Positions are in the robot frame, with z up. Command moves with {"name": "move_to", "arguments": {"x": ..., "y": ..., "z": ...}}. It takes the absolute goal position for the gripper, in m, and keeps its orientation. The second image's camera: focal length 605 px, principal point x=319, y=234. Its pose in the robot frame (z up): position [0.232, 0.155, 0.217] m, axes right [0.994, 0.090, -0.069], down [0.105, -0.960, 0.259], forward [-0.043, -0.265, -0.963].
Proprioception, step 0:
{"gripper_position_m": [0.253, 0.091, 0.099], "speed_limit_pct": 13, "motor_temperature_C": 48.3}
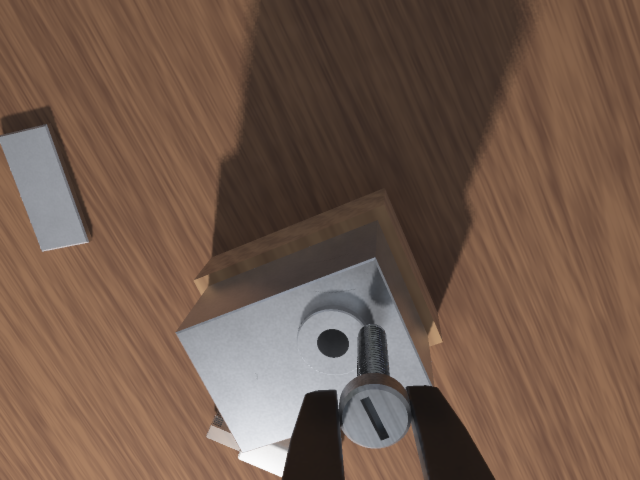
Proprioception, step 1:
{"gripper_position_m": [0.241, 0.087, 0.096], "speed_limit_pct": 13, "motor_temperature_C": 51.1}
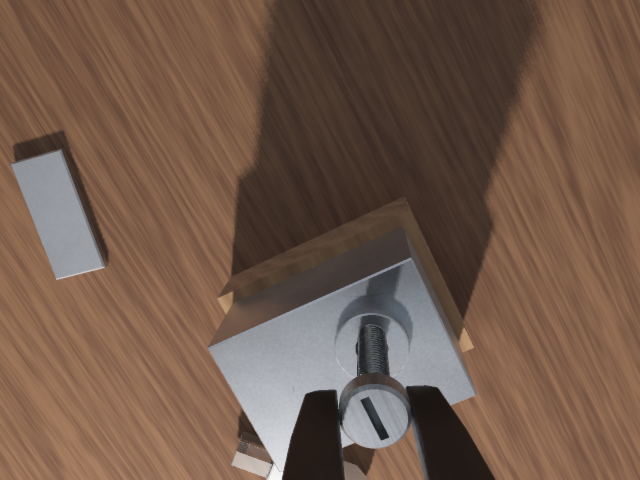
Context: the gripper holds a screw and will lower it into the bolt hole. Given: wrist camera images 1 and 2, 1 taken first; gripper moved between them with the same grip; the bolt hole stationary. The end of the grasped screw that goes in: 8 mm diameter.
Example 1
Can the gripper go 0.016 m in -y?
{"name": "move_to", "arguments": {"x": 0.241, "y": 0.071, "z": 0.096}}
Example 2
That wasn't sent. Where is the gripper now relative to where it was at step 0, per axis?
[-0.012, -0.004, -0.003]
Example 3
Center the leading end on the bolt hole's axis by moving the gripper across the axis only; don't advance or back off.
{"name": "move_to", "arguments": {"x": 0.241, "y": 0.083, "z": 0.096}}
